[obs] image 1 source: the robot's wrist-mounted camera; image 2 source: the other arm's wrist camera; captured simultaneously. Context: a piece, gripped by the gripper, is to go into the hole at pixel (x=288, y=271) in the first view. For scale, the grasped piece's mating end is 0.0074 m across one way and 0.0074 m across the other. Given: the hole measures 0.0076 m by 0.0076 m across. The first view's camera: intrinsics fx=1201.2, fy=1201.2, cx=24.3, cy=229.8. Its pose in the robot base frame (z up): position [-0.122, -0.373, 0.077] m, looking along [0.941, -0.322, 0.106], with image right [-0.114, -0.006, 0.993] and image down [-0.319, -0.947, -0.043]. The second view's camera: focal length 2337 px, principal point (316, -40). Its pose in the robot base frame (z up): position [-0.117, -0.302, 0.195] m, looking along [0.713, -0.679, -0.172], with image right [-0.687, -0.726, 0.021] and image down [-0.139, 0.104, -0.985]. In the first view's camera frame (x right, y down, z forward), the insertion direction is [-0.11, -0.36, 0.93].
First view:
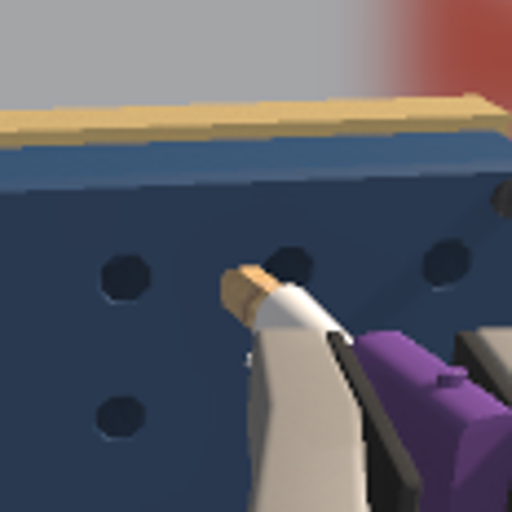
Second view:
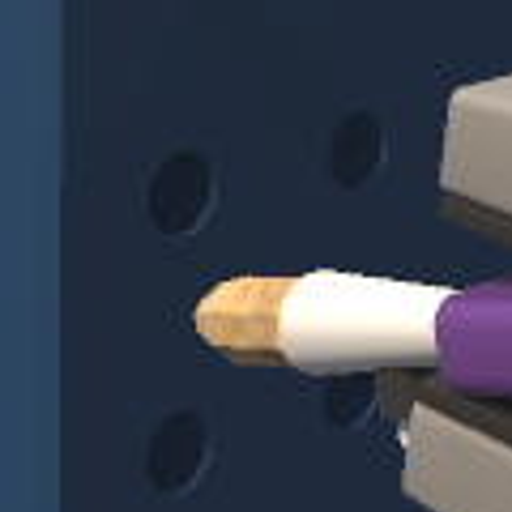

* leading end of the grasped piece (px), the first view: (232, 280)
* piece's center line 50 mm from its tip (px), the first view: (448, 452)
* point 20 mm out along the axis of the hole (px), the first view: (334, 328)
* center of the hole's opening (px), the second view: (183, 194)
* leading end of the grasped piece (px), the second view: (210, 318)
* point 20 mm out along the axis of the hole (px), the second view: (338, 240)
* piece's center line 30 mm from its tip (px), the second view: (453, 327)
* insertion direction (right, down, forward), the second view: [-0.72, -0.13, 0.68]
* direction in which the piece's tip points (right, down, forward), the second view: [-0.71, 0.08, 0.70]
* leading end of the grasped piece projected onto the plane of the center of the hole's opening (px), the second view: (170, 304)
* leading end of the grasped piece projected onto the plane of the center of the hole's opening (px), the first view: (222, 266)

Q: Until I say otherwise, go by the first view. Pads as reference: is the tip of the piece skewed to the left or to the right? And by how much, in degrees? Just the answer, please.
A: left, 19°

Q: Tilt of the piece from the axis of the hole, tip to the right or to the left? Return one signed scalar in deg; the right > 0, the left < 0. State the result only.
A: -13

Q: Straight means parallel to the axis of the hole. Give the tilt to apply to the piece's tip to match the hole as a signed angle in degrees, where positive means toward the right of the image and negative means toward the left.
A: +13°

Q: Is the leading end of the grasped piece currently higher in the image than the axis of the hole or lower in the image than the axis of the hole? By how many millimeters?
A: higher, 1.4 mm

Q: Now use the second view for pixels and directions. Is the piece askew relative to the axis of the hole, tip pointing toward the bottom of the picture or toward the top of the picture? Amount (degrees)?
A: down, 12°

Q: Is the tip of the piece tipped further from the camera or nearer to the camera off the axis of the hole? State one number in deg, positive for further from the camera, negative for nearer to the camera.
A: 5

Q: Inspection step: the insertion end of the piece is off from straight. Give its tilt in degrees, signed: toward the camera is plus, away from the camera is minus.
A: -5°
